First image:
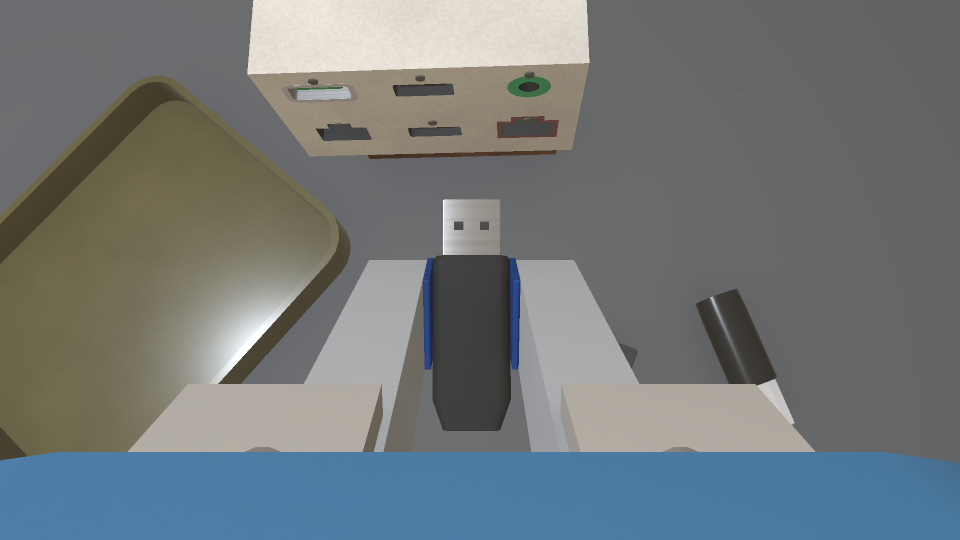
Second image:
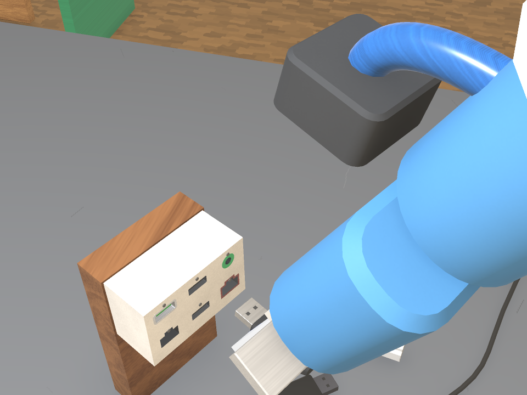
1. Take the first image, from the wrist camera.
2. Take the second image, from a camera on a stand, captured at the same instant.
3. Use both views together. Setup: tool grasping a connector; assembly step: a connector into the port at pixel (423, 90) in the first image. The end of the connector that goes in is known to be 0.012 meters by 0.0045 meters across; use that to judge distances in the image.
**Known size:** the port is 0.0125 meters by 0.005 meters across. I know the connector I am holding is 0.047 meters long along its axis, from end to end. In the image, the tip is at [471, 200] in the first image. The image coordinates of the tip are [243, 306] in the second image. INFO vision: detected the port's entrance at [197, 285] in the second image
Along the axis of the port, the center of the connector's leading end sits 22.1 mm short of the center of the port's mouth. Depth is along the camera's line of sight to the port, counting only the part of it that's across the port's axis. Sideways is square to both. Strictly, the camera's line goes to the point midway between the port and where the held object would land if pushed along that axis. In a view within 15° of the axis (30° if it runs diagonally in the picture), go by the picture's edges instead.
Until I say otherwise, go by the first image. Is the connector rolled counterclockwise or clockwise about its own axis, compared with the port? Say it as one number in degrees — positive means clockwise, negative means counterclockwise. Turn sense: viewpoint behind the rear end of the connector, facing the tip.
4
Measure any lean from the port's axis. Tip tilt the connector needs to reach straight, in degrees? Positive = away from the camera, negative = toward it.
+7°
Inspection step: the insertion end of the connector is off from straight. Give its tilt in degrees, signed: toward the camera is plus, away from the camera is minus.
7°
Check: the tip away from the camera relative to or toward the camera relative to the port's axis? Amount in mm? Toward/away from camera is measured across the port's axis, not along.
away, 6 mm
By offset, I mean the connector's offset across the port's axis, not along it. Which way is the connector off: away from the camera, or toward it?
away
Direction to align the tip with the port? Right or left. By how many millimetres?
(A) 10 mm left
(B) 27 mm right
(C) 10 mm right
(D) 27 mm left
A
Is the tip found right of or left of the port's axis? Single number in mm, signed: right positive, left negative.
10
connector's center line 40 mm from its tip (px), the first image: [471, 393]
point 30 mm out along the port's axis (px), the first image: [421, 228]
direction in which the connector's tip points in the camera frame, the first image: [0.00, -0.99, 0.11]
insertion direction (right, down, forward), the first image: [0.00, -0.97, 0.23]
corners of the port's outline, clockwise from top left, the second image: [188, 289], [206, 275], [206, 281], [189, 296]
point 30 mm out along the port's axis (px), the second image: [240, 318]
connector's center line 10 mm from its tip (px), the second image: [257, 318]
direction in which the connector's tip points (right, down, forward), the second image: [-0.73, -0.54, 0.42]
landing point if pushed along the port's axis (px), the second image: [212, 283]
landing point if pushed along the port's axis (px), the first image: [471, 104]
